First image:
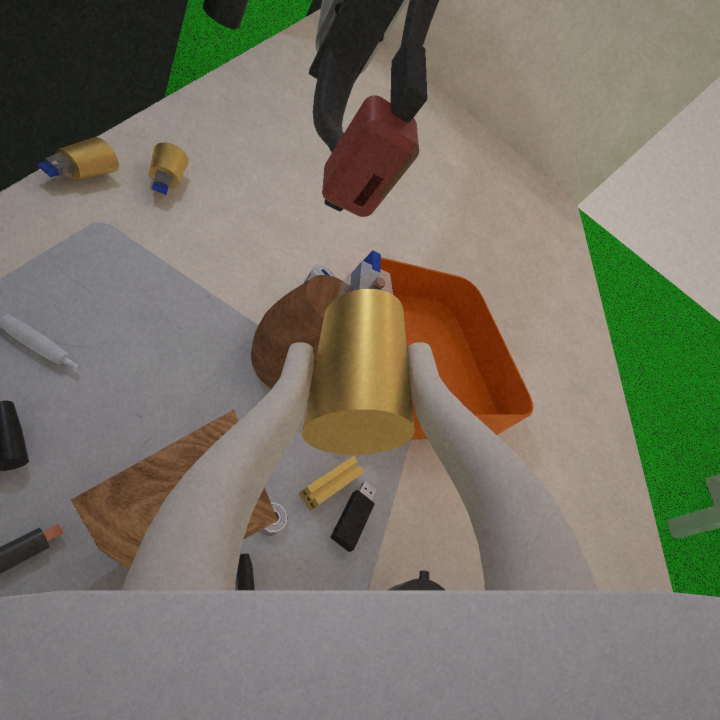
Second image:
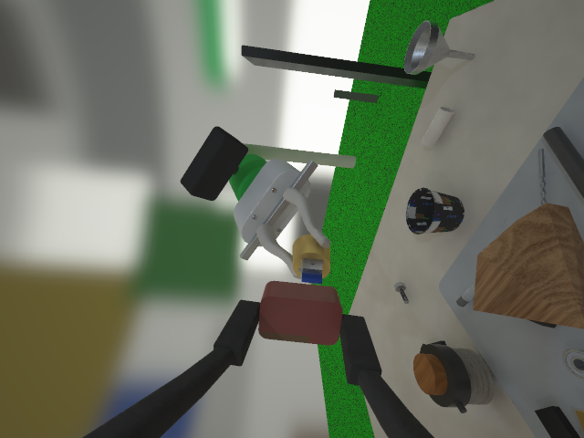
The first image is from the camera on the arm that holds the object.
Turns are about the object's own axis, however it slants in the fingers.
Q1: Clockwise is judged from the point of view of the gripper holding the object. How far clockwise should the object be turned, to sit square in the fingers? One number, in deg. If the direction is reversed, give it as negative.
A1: -32
